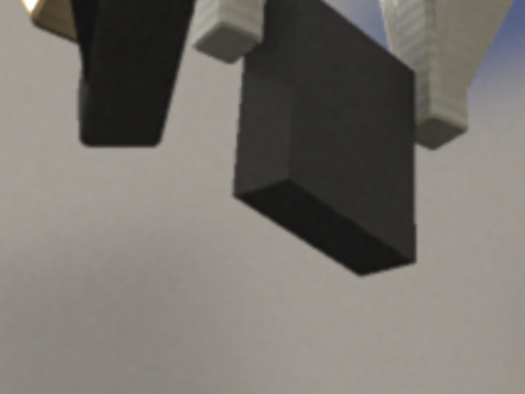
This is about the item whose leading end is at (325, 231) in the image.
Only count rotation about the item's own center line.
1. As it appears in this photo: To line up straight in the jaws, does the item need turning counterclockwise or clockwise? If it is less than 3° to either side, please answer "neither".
Counterclockwise
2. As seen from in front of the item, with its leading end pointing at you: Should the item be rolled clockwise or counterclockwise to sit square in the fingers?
Counterclockwise
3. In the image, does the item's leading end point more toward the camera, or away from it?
Toward
